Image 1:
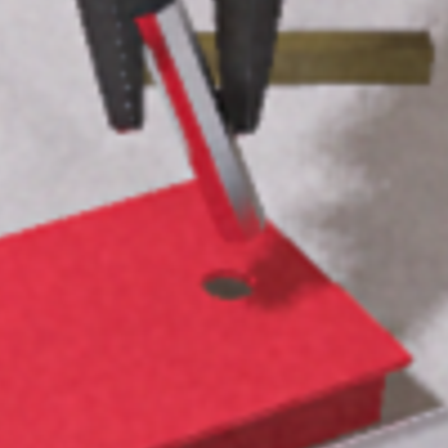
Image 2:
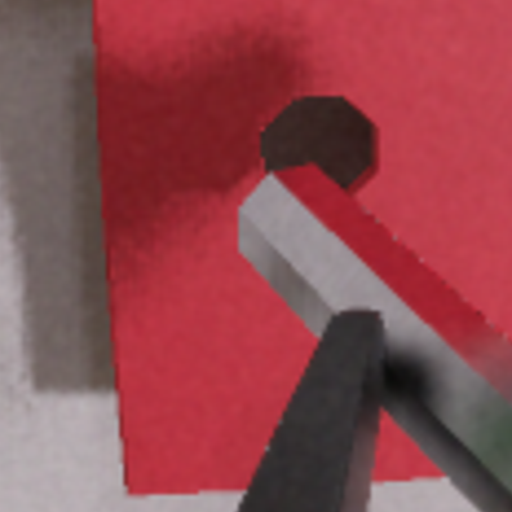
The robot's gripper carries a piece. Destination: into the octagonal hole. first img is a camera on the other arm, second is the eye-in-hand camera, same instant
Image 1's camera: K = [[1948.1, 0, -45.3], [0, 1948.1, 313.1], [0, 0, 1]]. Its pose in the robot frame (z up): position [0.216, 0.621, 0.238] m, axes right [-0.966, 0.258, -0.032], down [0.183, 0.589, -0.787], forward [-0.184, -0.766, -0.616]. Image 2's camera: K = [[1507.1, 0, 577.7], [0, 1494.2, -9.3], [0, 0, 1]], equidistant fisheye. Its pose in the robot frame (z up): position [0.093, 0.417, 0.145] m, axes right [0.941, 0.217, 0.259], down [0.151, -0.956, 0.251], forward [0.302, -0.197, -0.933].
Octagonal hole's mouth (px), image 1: (227, 283)
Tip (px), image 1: (242, 227)
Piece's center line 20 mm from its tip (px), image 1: (207, 137)
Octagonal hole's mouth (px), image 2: (319, 152)
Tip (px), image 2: (291, 219)
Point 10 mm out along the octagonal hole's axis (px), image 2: (334, 202)
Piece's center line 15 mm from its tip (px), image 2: (395, 323)
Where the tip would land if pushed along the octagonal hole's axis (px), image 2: (280, 167)
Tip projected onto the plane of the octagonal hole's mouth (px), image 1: (239, 275)

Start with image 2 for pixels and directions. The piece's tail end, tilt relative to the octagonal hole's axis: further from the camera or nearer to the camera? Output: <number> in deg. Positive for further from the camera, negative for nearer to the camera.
9

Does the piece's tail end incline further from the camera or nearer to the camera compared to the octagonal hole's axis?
Further

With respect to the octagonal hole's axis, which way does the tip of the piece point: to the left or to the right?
Left

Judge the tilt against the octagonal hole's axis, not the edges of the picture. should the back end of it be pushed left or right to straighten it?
left
